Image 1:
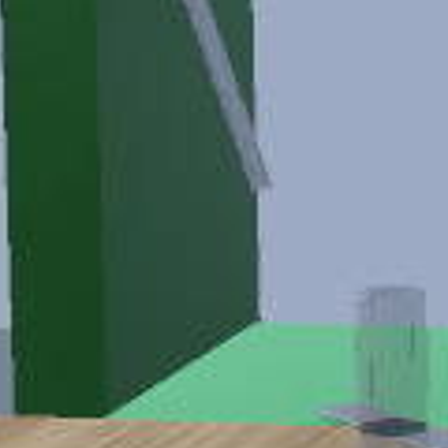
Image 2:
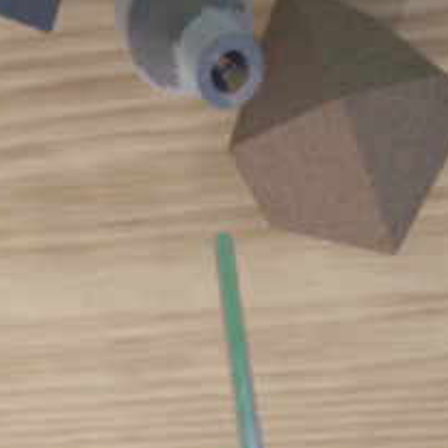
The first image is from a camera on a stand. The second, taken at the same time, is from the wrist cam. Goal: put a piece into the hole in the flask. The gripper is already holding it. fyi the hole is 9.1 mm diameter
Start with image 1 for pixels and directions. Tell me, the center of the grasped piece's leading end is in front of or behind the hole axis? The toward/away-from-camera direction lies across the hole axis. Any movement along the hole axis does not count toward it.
behind
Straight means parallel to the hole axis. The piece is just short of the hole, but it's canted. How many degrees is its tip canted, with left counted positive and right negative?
-18°
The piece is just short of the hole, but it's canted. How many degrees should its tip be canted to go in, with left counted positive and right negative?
+18°
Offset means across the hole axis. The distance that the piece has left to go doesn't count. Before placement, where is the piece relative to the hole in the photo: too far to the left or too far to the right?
It's too far to the left.
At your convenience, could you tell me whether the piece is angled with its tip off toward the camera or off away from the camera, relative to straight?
Toward
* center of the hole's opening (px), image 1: [390, 291]
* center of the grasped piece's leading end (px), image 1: [262, 189]
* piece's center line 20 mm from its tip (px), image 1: [233, 106]
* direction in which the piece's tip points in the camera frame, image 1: [0.34, 0.94, -0.04]
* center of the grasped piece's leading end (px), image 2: [222, 239]
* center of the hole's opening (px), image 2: [230, 72]
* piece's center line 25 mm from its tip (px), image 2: [233, 319]
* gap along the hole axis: 22.2 mm
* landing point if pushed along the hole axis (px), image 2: [206, 207]
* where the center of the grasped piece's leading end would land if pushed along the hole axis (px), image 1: [265, 285]
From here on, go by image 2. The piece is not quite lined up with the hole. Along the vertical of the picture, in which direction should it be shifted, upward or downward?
Upward
